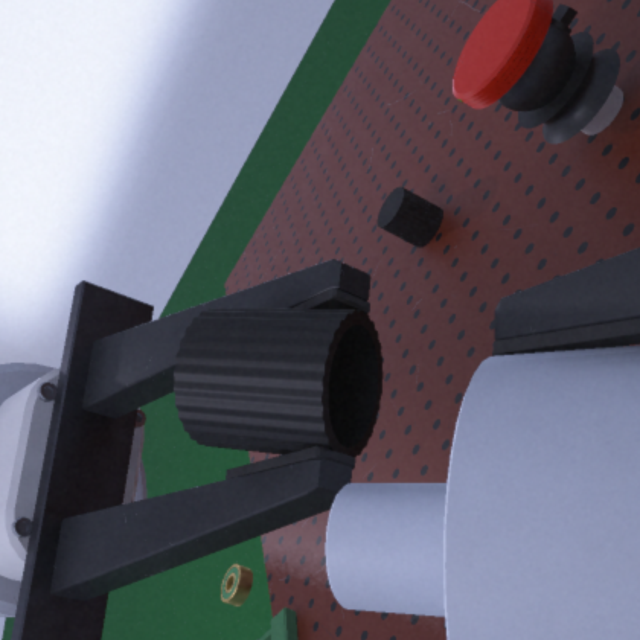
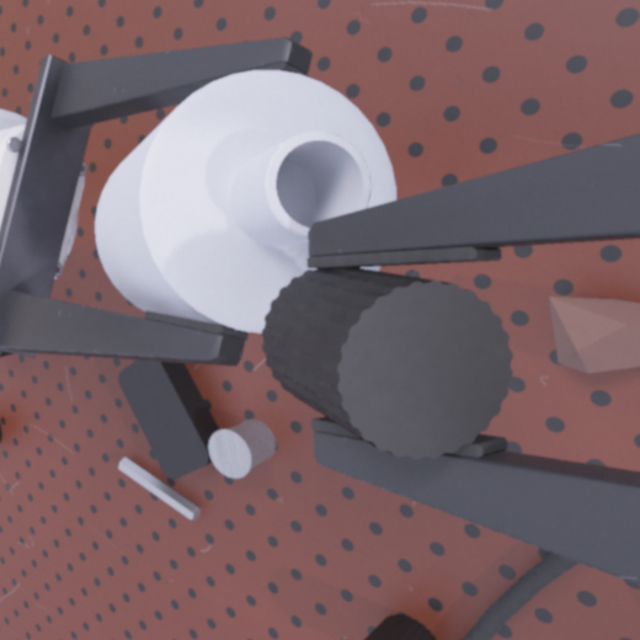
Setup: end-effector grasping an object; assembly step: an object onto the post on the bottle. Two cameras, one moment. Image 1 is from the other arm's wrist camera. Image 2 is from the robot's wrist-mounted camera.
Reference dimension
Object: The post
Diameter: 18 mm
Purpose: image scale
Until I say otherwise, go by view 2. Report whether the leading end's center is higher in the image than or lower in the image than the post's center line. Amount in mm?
24.5 mm lower
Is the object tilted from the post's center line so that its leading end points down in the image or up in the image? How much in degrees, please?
7 deg up
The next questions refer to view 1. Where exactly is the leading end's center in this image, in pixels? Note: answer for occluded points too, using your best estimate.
(354, 386)
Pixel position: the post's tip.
(349, 545)
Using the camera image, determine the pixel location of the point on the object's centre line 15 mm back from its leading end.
(267, 381)
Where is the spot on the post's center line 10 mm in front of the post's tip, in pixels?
(285, 543)
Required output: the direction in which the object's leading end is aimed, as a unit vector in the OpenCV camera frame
[0.83, 0.11, -0.55]
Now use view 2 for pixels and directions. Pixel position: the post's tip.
(319, 184)
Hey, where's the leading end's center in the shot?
(331, 335)
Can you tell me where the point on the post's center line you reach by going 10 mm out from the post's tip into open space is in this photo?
(350, 174)
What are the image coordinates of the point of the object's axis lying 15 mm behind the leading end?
(381, 354)
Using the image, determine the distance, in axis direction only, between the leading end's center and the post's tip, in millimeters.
1.7
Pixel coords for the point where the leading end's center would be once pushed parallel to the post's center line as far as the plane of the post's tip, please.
(326, 334)
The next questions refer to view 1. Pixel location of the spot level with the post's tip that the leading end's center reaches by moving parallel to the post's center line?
(365, 385)
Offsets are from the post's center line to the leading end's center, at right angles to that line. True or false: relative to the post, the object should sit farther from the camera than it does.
False
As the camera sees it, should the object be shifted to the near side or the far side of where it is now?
the near side
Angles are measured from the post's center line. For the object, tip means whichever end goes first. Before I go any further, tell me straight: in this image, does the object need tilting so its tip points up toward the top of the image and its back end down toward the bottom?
Yes
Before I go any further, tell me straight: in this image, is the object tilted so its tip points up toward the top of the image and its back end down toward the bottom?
No
